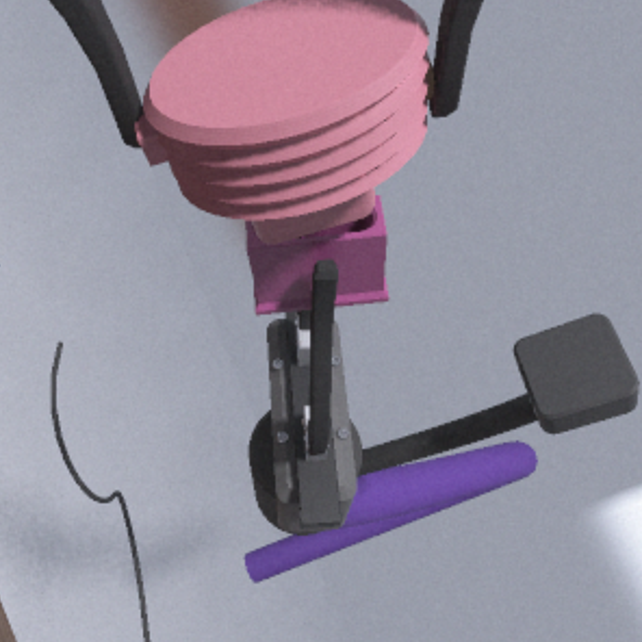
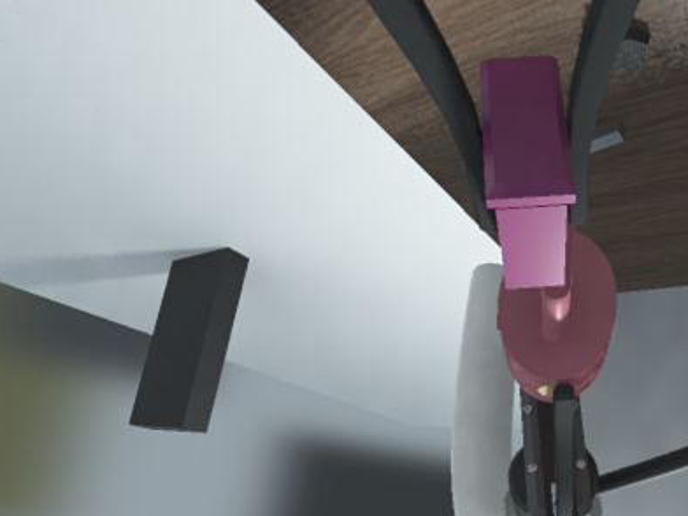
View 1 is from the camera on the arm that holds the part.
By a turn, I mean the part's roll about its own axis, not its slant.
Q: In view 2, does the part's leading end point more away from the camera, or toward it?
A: Toward
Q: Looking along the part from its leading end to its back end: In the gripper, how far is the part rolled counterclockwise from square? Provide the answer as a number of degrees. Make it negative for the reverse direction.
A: -9.0
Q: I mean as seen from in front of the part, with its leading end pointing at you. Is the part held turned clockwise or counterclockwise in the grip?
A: Clockwise
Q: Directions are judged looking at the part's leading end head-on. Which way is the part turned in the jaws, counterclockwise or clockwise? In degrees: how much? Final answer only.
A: 9.0° clockwise
